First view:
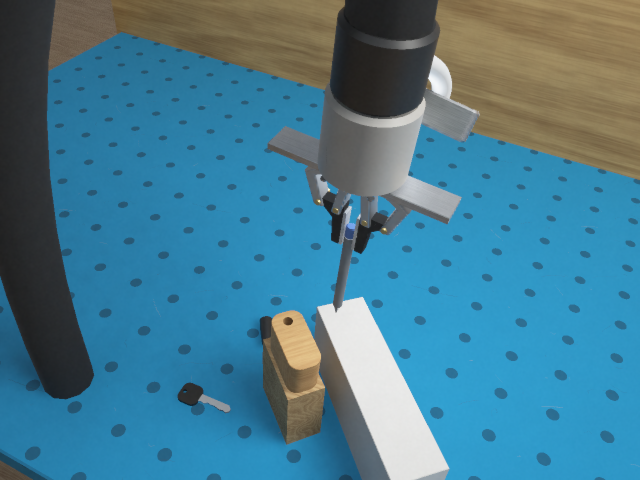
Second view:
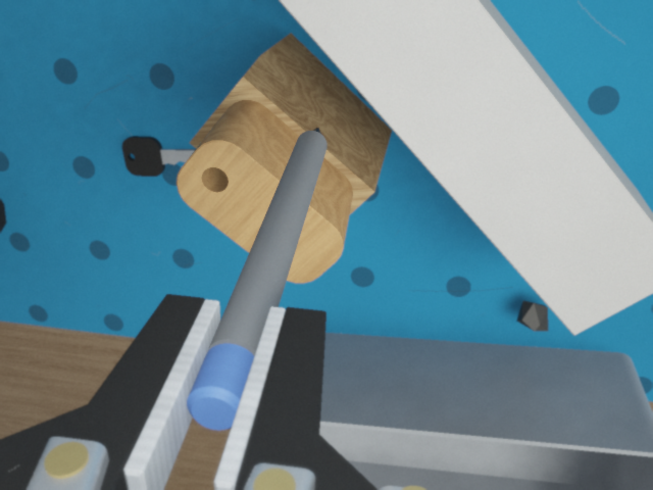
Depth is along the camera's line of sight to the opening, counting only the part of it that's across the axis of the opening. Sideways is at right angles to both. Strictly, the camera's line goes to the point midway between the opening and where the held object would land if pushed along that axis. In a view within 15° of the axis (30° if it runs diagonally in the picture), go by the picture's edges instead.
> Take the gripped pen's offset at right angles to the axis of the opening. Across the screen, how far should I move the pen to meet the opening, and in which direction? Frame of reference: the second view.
20 mm to the left
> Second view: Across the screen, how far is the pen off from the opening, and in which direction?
20 mm to the right
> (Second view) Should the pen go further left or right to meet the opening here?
left
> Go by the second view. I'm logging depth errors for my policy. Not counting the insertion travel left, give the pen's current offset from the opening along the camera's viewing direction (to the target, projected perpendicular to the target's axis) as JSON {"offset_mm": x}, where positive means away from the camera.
{"offset_mm": -36}
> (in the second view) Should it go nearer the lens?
No
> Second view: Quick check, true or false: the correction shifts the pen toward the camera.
False
